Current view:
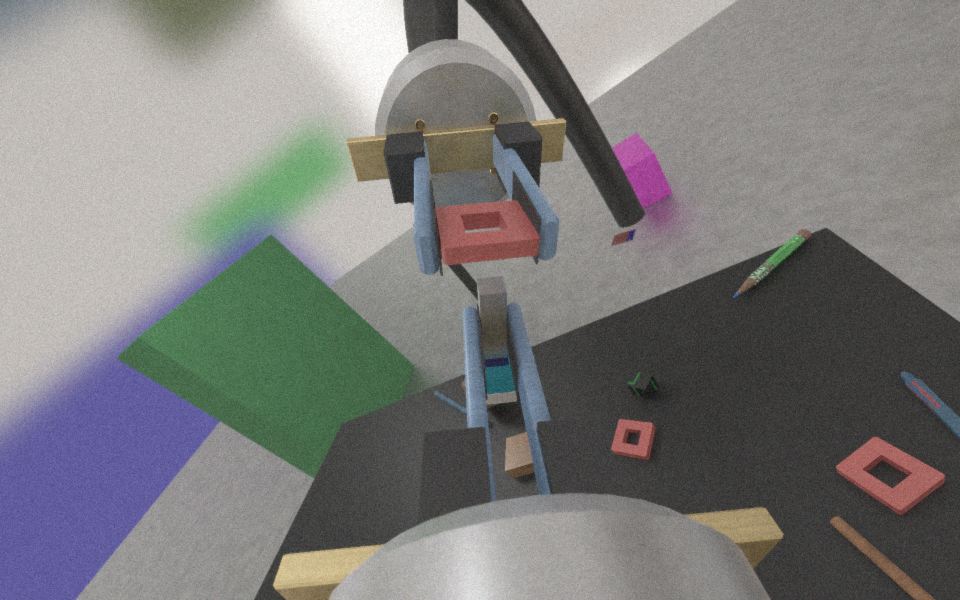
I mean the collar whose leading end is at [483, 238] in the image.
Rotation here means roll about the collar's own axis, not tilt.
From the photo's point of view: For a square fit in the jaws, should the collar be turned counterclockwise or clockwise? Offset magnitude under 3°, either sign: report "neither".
neither
